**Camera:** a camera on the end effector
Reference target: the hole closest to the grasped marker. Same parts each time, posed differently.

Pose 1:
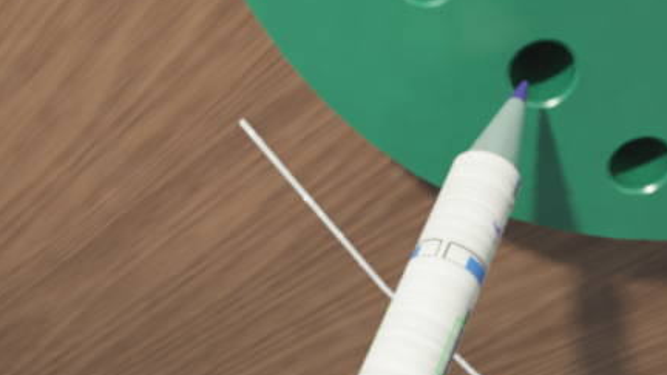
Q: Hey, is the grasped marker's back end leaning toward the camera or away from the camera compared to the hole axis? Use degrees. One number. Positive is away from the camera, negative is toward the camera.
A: 15
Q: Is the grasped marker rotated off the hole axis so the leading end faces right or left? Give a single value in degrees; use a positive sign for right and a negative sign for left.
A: 21
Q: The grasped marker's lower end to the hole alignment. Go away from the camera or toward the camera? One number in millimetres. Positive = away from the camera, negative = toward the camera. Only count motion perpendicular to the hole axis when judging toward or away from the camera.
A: 3
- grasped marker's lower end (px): (525, 83)

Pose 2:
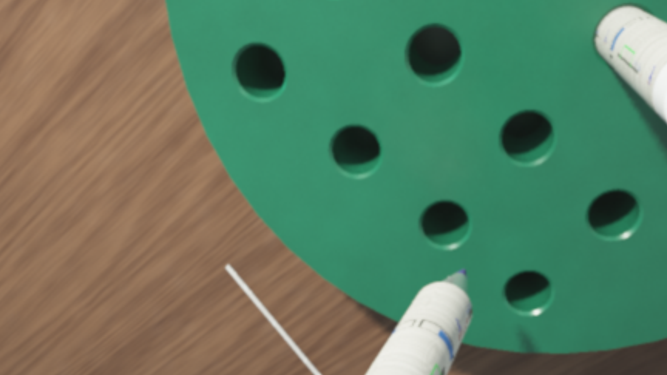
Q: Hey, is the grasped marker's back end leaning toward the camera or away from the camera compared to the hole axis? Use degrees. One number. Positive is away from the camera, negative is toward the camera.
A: -5
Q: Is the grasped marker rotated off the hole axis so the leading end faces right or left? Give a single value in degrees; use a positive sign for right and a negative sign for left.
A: 11
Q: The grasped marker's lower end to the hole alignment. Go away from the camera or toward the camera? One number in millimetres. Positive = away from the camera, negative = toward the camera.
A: -4
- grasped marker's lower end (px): (463, 271)

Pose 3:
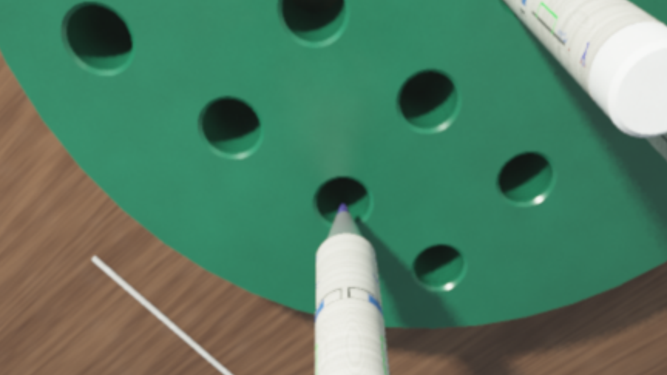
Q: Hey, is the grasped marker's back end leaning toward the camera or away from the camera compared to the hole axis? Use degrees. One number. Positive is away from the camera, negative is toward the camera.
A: 0
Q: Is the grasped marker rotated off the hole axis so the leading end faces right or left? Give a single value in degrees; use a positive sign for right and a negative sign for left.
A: 0
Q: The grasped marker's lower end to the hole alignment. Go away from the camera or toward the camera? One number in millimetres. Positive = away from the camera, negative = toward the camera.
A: 0
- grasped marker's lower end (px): (343, 206)
